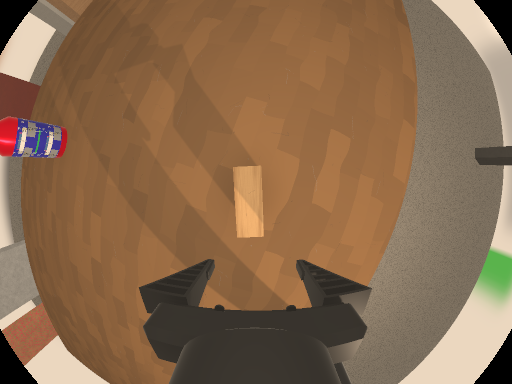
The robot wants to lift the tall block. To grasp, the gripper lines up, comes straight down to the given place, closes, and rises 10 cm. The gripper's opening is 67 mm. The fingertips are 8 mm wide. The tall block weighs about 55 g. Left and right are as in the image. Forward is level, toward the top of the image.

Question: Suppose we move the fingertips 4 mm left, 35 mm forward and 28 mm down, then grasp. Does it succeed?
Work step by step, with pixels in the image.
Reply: Open fingertips: [214, 214] and [287, 215]
Their height above the table: 53 mm
Way in: clear.
The fingers overlap it by 21 mm from their tips.
Width at the pads: 21 mm
Once gripped, the pads press on it head-on.
Weight: about 55 g
Center of mass: [250, 197], 15 mm horizontally from the middle of where it's gripped
The pads can hold that.
Answer: Yes.

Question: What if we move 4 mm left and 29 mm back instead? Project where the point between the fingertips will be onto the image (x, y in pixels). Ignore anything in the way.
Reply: [251, 292]

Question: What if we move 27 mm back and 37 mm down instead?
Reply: [255, 270]

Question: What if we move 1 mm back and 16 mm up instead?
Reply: [255, 275]

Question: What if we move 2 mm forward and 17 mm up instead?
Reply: [255, 272]

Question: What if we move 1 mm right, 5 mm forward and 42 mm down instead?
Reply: [256, 240]

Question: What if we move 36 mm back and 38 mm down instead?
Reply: [255, 277]

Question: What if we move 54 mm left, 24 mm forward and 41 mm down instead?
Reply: [203, 222]

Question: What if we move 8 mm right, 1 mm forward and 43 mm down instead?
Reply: [263, 244]
